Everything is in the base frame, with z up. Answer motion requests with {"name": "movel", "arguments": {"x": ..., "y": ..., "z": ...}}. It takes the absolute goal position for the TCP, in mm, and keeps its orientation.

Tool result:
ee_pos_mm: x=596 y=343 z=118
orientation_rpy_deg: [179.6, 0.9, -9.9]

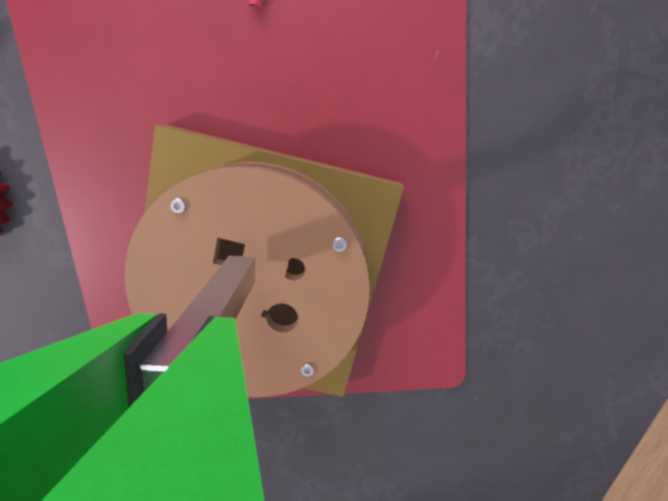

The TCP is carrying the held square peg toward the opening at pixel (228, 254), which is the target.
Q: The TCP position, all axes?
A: x=596 y=343 z=118
